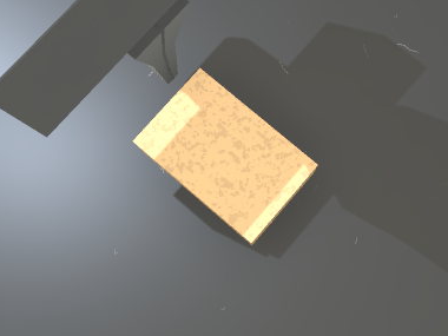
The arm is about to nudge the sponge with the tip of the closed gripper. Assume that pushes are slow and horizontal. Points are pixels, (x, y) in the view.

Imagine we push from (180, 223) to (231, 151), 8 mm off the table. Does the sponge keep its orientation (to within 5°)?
Yes.
